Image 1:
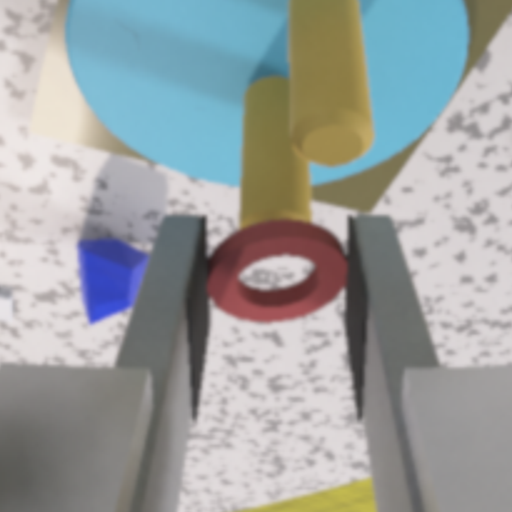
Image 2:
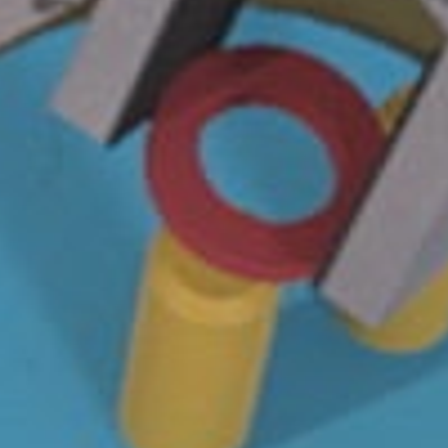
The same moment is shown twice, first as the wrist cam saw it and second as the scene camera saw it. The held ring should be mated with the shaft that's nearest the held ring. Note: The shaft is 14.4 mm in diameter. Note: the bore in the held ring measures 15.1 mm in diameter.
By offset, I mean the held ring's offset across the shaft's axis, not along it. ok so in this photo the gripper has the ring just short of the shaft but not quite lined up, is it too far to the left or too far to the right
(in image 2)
too far to the right
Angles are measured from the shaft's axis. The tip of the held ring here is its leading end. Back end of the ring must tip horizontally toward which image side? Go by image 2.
Left
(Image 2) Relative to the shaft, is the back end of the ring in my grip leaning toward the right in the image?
Yes
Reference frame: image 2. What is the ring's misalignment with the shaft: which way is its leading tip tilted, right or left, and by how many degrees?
Left, 8 degrees
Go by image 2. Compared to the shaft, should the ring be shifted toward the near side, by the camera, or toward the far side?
Toward the near side, 5.4 mm.
